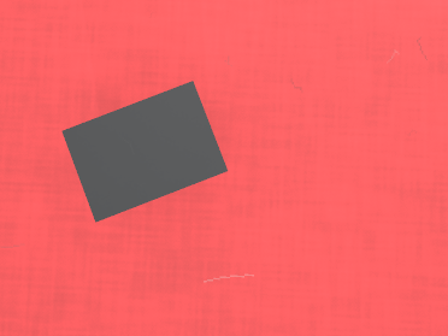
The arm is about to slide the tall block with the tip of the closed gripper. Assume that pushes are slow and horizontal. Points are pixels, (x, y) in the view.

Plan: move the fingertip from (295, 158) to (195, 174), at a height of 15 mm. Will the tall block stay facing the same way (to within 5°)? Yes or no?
No

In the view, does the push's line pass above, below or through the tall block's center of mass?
Below it

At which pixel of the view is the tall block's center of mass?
(153, 151)

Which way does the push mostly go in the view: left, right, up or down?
left
